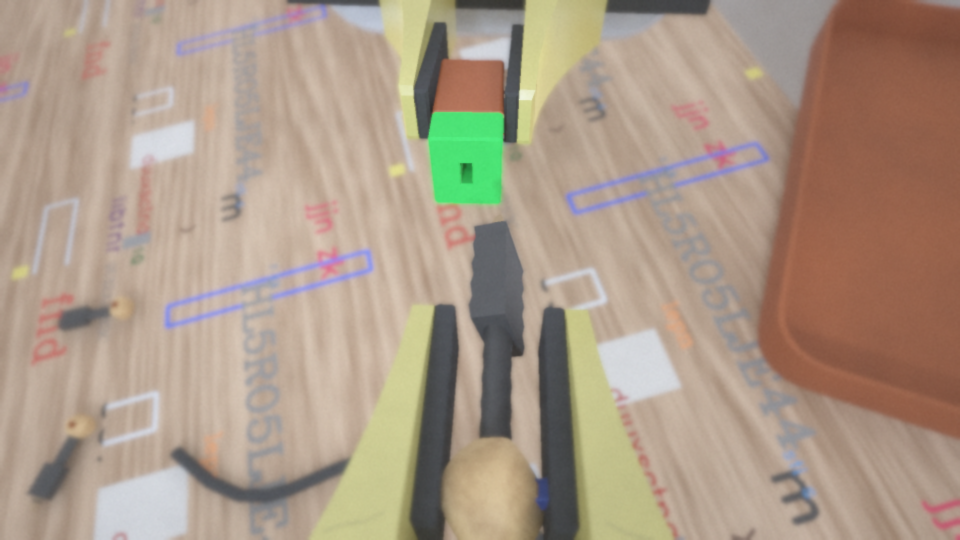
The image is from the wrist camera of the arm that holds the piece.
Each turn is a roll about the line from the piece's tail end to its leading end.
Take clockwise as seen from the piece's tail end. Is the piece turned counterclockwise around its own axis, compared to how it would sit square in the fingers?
yes

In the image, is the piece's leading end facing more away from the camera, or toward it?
away
